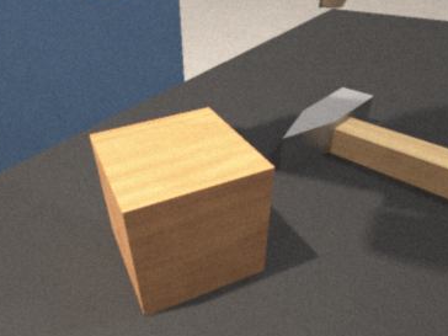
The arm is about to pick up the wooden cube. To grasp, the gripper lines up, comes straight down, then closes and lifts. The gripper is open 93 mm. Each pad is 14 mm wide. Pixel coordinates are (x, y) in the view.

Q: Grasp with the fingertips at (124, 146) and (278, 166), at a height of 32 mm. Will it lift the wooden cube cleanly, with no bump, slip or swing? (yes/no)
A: no
